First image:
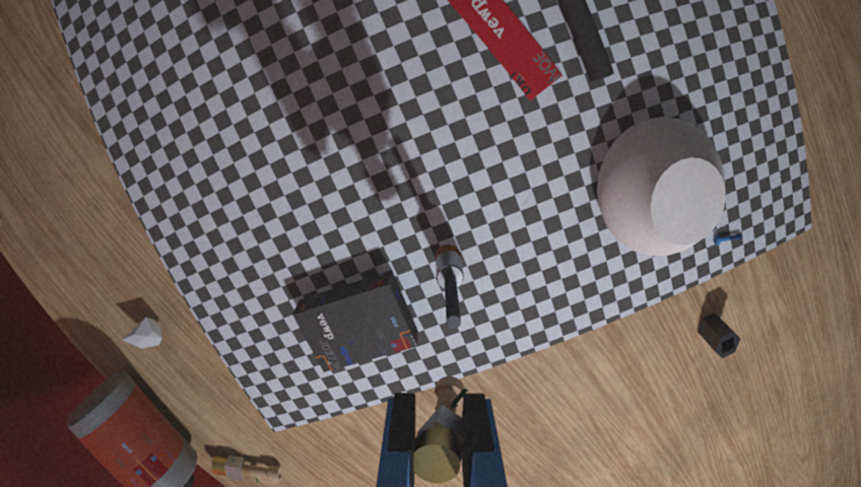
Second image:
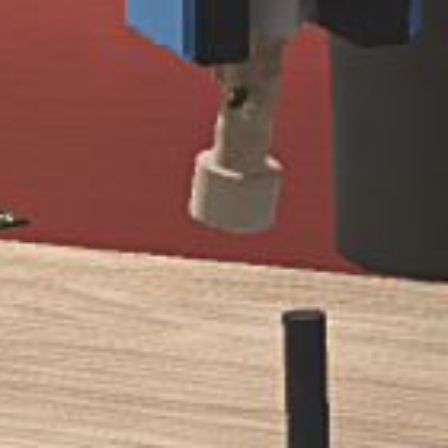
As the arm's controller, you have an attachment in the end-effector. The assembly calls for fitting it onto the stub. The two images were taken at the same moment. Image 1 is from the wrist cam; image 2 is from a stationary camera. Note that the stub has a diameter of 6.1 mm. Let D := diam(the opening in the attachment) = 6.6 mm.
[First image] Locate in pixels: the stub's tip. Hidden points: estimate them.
(453, 322)

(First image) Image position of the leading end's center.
(449, 388)

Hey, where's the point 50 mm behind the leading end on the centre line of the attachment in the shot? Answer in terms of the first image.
(437, 455)

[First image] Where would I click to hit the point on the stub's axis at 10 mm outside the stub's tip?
(454, 335)

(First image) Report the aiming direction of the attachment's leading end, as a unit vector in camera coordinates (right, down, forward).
[0.12, -0.16, 0.98]

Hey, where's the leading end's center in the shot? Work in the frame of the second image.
(231, 216)

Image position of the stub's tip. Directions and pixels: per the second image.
(304, 314)

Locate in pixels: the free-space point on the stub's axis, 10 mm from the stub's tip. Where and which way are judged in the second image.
(301, 244)

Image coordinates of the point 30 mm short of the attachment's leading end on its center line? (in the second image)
(260, 25)

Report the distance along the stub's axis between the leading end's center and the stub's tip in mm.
8.1 mm

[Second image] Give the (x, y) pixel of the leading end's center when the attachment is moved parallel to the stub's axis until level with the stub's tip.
(233, 269)

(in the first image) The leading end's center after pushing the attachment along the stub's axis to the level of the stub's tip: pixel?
(449, 377)

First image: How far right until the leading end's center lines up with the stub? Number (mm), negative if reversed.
3.4

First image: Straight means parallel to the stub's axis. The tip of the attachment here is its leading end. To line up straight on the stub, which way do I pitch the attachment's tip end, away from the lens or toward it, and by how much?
Toward the lens, 11°

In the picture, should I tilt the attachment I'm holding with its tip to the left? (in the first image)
Yes

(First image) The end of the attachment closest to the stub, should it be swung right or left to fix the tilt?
It should be swung left.

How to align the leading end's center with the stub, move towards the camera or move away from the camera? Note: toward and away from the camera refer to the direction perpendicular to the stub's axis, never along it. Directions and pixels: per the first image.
Towards

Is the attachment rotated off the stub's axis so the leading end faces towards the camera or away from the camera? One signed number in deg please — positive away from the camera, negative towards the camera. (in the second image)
7

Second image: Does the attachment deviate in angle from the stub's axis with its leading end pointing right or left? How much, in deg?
Left, 10 deg
